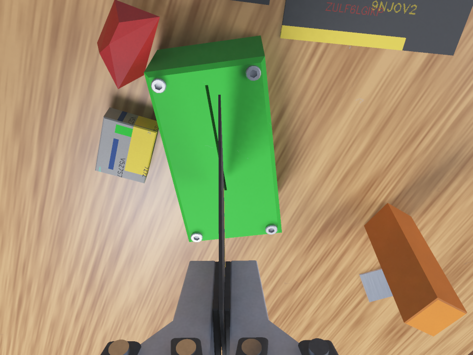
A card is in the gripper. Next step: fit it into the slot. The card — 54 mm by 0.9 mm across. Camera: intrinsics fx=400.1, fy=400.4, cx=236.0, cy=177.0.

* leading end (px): (221, 147)
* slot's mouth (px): (216, 141)
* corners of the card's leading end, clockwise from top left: (218, 97), (220, 97), (224, 188), (222, 188)
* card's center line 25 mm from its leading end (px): (222, 191)
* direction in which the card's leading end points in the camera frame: [-0.03, -0.72, 0.69]
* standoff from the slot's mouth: 12 mm
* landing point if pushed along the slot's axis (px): (222, 134)
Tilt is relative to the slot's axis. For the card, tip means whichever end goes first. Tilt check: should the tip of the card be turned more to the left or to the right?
right
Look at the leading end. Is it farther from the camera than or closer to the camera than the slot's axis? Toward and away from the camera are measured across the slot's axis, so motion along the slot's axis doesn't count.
closer
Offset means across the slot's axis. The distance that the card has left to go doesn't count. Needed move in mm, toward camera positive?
-4 mm
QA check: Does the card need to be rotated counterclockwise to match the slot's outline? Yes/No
Yes
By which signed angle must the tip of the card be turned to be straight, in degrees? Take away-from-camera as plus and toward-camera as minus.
+13°
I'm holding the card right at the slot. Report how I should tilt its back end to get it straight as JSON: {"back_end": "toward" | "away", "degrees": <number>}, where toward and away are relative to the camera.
{"back_end": "toward", "degrees": 13}
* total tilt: 13°
